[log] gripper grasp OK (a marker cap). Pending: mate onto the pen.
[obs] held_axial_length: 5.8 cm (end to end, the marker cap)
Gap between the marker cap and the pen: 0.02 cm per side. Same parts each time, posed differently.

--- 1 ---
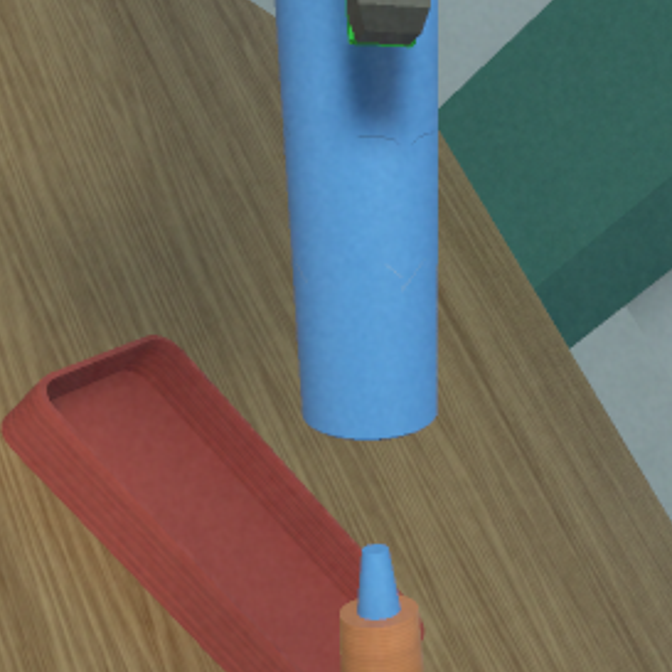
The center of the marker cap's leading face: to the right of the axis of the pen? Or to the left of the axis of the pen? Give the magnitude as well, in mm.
Right, 0.4 mm

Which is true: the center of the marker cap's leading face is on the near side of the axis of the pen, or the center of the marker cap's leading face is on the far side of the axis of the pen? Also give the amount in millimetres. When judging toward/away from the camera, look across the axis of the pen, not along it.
Near side, 5.3 mm

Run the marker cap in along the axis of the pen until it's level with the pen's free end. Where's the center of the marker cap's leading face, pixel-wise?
[379, 567]

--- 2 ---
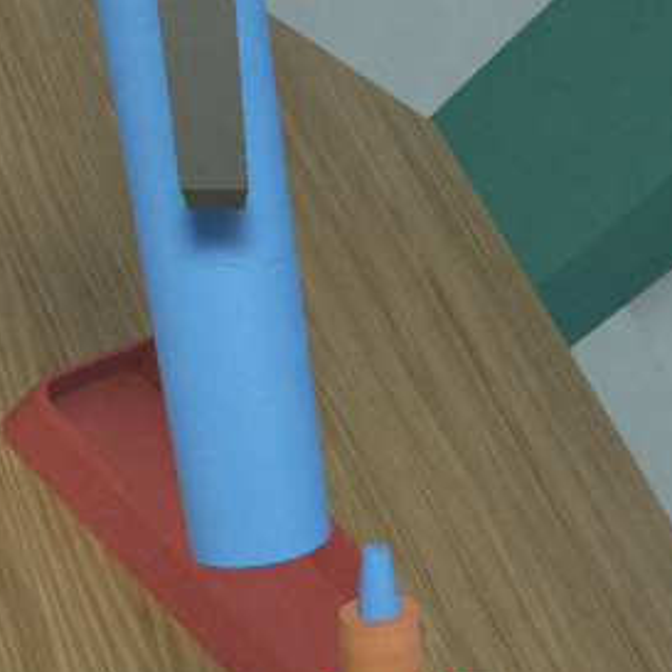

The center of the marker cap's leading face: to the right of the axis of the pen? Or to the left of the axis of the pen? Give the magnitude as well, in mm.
Left, 11.6 mm

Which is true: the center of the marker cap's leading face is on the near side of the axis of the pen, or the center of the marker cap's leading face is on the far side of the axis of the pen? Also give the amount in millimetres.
Near side, 7.3 mm

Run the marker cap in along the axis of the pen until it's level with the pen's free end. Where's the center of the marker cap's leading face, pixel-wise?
[267, 586]

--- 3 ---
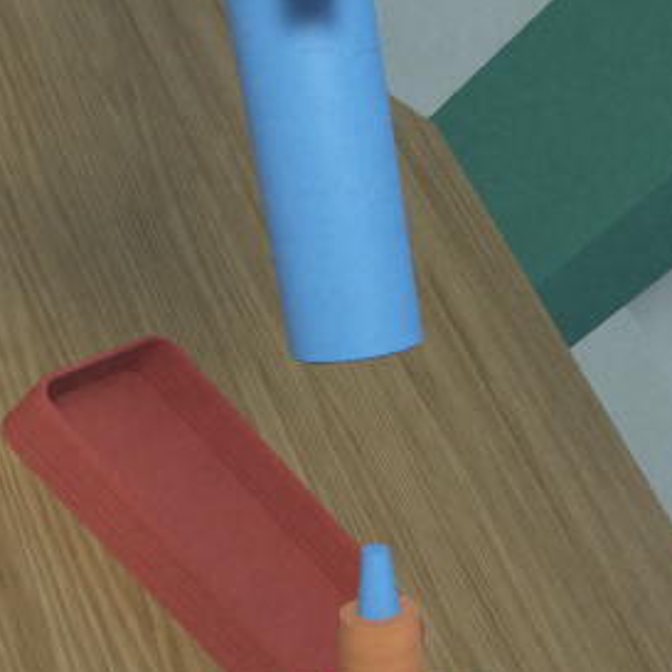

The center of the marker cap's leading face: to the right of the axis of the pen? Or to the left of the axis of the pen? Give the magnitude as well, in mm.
Left, 0.5 mm

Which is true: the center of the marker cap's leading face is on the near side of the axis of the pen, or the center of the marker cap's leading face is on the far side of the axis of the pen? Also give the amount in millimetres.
Near side, 1.7 mm

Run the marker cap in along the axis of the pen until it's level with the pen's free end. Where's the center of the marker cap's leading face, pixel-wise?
[370, 554]

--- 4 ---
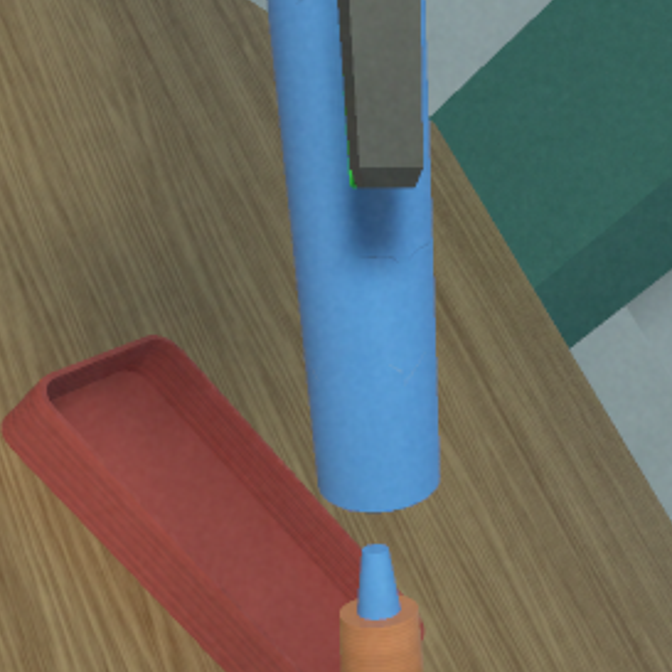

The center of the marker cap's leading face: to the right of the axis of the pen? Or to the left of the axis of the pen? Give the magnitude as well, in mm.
Right, 1.0 mm

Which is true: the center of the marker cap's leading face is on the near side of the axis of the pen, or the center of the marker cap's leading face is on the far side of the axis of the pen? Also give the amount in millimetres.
Far side, 2.1 mm

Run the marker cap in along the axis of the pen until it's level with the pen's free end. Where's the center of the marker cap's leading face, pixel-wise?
[383, 541]

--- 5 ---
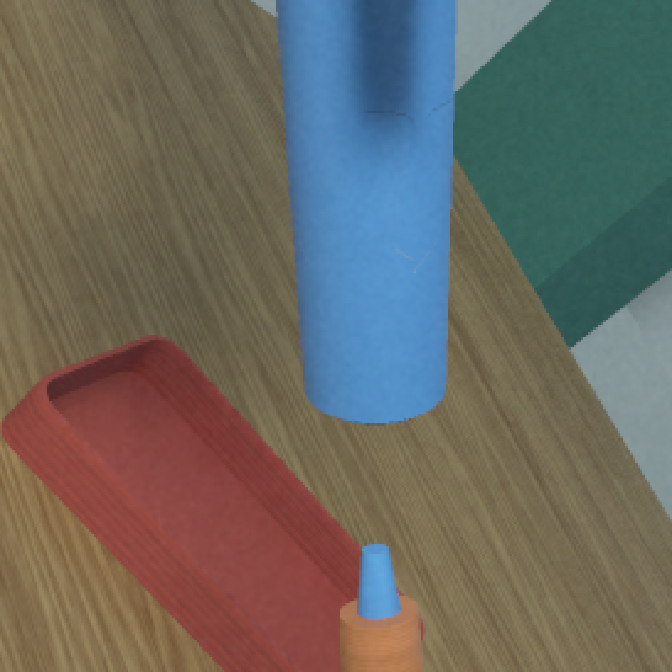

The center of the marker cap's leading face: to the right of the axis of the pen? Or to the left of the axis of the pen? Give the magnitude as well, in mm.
Right, 1.1 mm

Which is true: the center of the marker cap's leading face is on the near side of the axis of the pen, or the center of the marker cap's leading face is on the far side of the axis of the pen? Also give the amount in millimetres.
Near side, 9.6 mm

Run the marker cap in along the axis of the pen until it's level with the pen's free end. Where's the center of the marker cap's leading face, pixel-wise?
[387, 582]

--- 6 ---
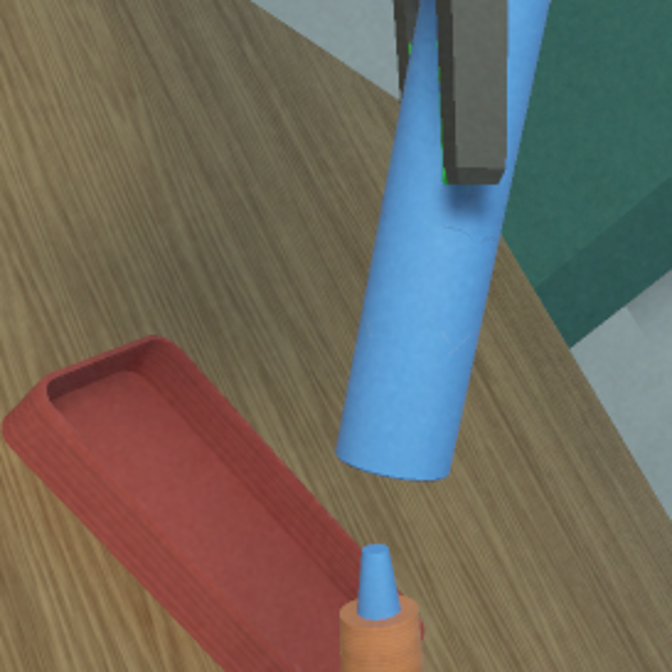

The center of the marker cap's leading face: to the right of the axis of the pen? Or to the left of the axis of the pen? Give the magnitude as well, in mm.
Right, 2.6 mm

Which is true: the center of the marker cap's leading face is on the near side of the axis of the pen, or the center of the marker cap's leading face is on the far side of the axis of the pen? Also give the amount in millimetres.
Far side, 7.4 mm

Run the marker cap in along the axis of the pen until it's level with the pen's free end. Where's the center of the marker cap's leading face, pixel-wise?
[396, 525]
